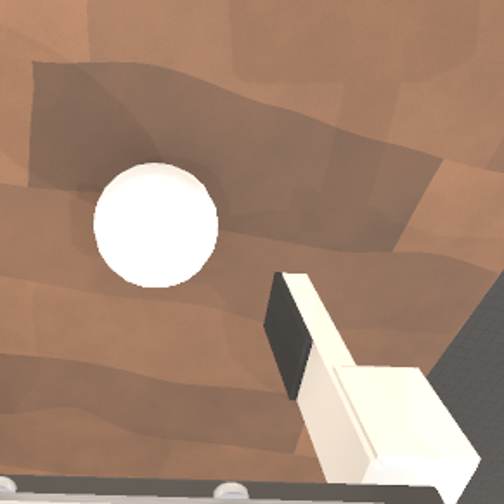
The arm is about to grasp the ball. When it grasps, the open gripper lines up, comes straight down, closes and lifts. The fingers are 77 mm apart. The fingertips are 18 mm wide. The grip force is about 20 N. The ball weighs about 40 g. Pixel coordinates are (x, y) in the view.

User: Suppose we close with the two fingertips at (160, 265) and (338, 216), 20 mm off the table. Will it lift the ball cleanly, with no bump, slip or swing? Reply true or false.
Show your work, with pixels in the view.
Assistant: Way in: a finger hits the ball at (156, 286).
Answer: false
